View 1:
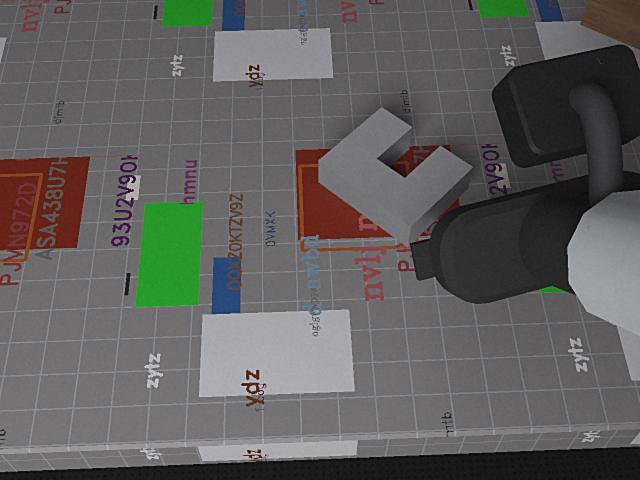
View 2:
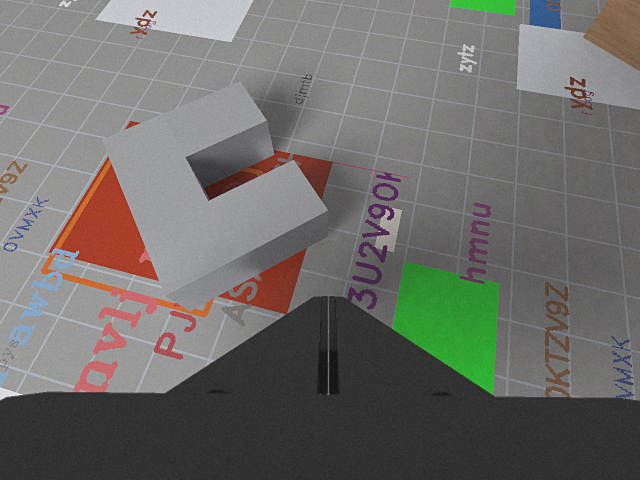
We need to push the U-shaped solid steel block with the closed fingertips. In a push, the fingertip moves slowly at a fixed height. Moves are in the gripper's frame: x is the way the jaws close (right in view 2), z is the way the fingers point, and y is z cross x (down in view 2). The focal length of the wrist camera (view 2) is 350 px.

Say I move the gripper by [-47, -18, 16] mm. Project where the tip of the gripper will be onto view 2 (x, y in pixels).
[195, 245]

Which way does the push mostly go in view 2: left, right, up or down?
left

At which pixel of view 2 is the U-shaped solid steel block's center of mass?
[210, 191]

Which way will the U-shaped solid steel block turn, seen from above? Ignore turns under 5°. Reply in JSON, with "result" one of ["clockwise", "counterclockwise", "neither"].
{"result": "clockwise"}

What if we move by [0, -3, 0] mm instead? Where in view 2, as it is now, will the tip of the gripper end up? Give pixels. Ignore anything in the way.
[328, 305]
